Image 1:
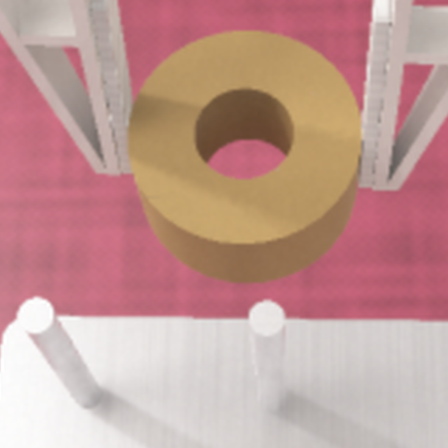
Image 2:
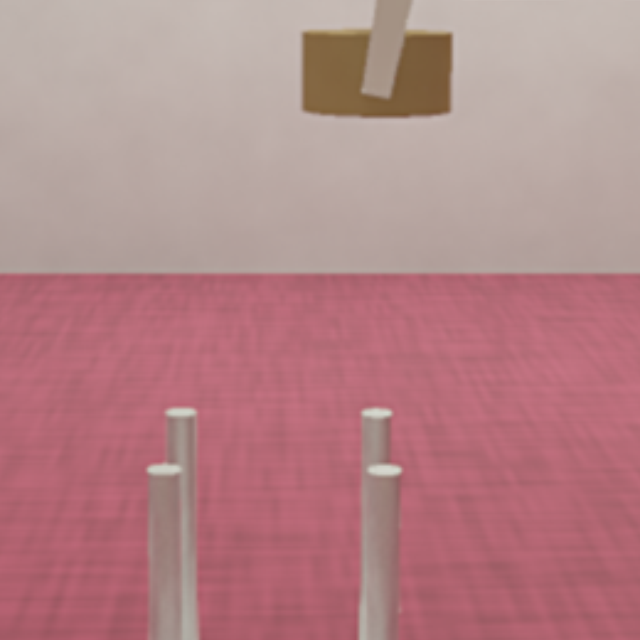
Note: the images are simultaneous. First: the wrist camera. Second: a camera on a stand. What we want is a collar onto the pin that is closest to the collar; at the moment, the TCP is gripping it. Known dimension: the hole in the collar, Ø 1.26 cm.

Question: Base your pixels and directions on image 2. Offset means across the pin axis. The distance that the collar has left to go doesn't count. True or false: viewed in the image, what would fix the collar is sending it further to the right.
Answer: True
